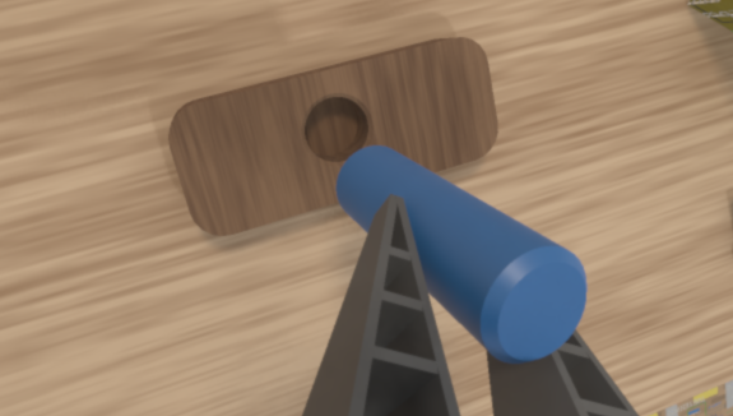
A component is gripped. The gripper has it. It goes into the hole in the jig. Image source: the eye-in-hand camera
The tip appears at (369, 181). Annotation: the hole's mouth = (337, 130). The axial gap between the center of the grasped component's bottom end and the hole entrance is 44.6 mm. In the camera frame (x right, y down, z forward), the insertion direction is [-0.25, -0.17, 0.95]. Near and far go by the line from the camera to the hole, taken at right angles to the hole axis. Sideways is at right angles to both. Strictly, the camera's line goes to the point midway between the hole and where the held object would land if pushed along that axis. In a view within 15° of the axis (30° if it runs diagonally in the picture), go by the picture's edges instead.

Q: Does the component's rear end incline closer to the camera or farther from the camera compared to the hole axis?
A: farther
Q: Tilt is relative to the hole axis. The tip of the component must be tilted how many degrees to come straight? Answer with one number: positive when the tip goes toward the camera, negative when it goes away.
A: -8°
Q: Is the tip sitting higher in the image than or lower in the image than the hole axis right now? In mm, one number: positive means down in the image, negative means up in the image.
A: 9
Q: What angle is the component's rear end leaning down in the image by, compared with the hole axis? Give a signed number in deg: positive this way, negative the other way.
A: 1
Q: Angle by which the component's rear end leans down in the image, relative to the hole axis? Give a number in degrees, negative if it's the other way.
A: 1
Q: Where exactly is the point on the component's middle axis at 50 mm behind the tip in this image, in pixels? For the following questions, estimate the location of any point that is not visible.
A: (471, 258)
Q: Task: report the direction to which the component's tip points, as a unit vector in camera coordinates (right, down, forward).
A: [-0.35, -0.26, 0.90]
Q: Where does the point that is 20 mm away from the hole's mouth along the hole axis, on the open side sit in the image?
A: (353, 138)
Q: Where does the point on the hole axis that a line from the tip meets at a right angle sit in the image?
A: (378, 151)
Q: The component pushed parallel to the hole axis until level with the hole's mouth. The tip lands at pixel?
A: (331, 153)
